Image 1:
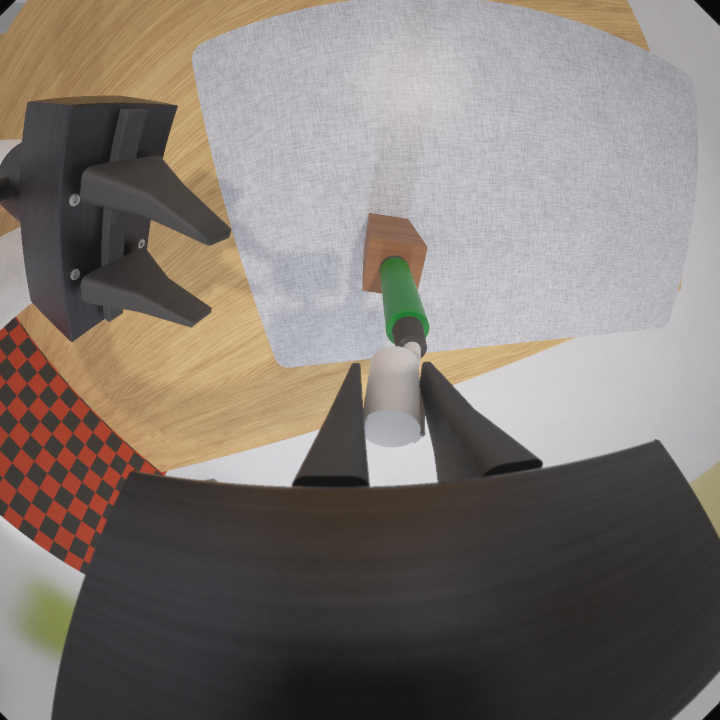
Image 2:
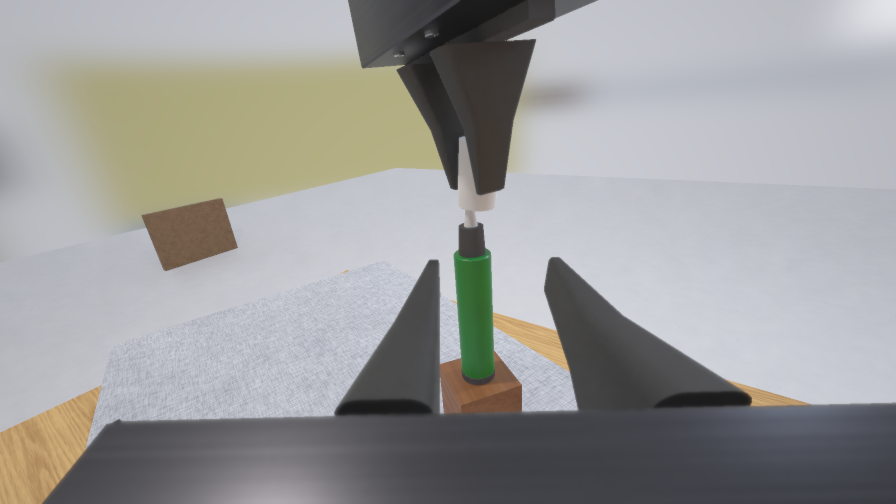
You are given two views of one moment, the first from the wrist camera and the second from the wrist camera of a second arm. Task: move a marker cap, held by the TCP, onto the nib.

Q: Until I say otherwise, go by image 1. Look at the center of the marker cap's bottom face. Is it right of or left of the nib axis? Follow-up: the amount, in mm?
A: 8 mm left

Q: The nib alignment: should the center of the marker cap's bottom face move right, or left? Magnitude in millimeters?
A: 8 mm right

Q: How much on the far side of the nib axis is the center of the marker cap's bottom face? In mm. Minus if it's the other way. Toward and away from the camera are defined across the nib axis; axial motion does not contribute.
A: -3

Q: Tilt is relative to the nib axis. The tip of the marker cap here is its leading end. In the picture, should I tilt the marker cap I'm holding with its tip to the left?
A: Yes

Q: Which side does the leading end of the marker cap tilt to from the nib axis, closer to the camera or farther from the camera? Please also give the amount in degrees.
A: 1 degree closer
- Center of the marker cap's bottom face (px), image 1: (394, 365)
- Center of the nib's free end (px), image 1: (414, 363)
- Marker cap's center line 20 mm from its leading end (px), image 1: (392, 403)
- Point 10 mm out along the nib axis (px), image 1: (417, 380)
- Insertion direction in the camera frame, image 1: [0.03, -0.61, 0.80]
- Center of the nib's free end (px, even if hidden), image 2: (469, 206)
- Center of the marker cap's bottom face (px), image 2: (476, 205)
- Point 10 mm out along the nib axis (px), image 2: (468, 187)
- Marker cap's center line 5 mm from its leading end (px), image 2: (477, 195)
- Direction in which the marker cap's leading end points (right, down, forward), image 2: [-0.01, 0.89, 0.45]
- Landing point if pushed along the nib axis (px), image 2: (476, 209)
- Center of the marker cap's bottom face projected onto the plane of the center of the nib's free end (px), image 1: (394, 361)

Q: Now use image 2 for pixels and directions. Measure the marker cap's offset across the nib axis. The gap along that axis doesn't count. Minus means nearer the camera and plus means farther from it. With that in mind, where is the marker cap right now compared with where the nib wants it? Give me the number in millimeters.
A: -7 mm
